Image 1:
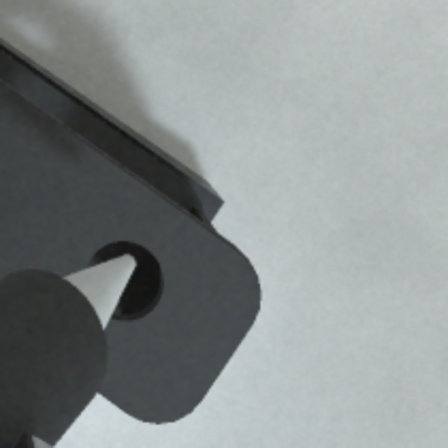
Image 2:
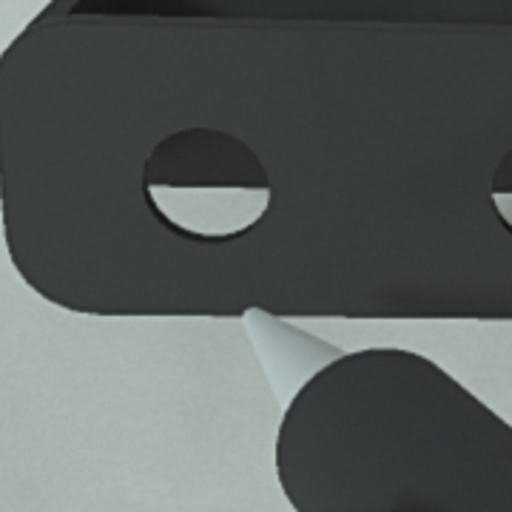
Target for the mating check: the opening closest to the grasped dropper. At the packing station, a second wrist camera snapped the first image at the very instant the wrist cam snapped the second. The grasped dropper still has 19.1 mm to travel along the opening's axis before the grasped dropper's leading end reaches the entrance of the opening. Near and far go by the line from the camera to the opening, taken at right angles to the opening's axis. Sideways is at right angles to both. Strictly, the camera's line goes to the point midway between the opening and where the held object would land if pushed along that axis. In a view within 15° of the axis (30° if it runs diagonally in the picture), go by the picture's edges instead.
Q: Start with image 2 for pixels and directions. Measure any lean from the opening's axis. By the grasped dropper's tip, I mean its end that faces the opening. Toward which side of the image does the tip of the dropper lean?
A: Left
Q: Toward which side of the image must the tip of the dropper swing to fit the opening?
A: Right
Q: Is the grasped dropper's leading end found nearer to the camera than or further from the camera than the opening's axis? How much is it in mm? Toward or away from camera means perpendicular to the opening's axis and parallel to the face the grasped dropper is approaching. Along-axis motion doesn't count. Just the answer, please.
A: Further, 3 mm
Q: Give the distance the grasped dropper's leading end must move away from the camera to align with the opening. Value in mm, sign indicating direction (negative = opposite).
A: -3
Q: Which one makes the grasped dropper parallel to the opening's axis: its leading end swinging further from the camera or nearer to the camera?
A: Nearer
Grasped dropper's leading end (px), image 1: (128, 262)
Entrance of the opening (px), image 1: (124, 281)
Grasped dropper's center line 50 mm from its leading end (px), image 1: (14, 365)
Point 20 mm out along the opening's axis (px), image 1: (146, 332)
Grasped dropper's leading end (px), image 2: (253, 318)
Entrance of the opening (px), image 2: (205, 186)
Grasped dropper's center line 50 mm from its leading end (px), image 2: (408, 478)
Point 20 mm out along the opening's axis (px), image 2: (168, 259)
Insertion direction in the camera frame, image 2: [-0.08, -0.39, 0.92]
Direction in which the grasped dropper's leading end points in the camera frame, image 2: [-0.47, -0.22, 0.85]
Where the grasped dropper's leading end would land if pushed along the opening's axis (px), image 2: (281, 245)
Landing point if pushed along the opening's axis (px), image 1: (109, 221)
